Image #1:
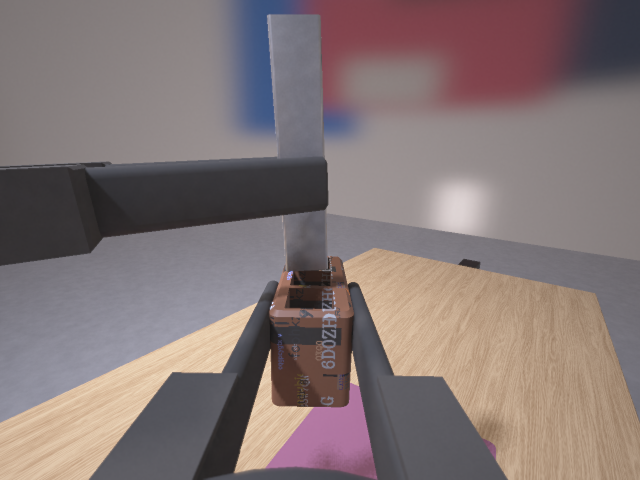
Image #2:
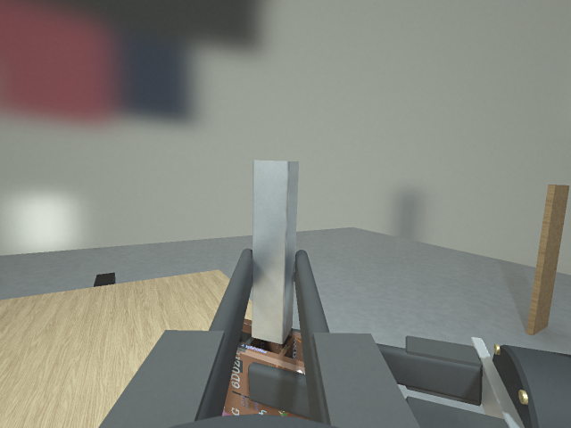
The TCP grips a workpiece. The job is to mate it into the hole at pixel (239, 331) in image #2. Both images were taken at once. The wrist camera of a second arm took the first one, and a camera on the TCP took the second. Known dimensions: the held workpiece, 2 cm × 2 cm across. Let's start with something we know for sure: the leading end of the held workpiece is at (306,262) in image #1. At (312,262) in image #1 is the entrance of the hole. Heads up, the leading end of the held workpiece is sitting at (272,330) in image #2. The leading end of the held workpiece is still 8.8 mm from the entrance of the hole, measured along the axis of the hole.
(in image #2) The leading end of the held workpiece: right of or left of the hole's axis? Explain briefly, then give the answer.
Tip at (272,330), hole at (239,331)
Gap along the axis ≈ 8.8 mm
Pushed straight in, it lands at (272,344)
Its miss has a component of 33.4 px right
Scale that way ≈ 1.57 px/mm
Offset = 33.4 / 1.57 = 21.3 mm
Answer: Right

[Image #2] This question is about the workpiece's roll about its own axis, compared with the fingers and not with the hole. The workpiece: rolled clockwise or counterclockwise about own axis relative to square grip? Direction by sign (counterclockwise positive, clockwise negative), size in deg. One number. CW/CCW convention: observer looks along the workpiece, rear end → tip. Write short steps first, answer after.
Across its tip, its midline runs from (257,327) to (288,334)
Square in the fingers, that would run from (256,330) to (289,331)
So it's rolled about 19° clockwise
Answer: -19

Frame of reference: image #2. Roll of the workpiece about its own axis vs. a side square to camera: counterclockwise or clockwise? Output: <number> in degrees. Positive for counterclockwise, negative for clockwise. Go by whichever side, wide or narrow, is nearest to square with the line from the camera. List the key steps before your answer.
Across its tip, its midline runs from (257,327) to (288,334)
Square to the camera, that would run from (256,330) to (289,330)
So it's rolled about 20° clockwise
Answer: -20

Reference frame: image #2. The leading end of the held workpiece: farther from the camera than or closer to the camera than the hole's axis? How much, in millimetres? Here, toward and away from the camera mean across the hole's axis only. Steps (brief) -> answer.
Image #2: tip at (272,330), hole at (239,331)
Image #1: tip at (306,262), hole at (312,262)
Let g be the gap along the axis, d the offset away from image #2's camera, and s the offset to the right in image #2
s ≈ 21.3 mm
In image #2 it looks -0.8 mm out along the axis: 0.86 g + 0.51 d - 0.03 s = -0.8
In image #1 it looks -3.3 mm across the axis (right is positive): 0.88 d + 0.48 s = -3.3
Solving: g = 8.9 mm, d = -15.4 mm
Answer: 15.4 mm closer

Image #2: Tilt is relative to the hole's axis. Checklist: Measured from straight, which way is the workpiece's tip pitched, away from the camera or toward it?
The tip is pitched 4° away from the camera.

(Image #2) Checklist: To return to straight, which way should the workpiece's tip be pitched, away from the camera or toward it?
The tip should be pitched 4° toward the camera.

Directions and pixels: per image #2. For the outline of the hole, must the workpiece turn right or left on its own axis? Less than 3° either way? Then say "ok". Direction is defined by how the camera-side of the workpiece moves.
Left

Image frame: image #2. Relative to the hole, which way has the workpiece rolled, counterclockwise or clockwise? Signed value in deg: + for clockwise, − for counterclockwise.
-6

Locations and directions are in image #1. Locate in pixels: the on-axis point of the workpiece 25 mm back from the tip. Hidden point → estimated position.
(303,213)

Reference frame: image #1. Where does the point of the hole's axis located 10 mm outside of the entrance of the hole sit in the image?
(312,246)

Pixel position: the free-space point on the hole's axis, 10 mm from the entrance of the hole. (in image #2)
(239,317)

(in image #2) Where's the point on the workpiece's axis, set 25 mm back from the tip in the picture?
(273,293)

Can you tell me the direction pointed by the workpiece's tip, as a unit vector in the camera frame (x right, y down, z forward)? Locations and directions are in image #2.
[-0.03, 0.98, 0.19]

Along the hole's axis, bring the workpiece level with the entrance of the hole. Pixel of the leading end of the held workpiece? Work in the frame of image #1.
(305,279)

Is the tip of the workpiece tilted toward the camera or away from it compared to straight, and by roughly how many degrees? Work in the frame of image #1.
Away from the camera, 2°

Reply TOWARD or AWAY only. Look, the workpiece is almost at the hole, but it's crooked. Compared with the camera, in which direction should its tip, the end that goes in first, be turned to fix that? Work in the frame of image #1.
TOWARD

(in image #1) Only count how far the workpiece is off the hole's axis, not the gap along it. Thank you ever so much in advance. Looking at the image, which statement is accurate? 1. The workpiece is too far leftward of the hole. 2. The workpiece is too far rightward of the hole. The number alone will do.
1

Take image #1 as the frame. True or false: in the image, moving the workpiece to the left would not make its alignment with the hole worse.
False
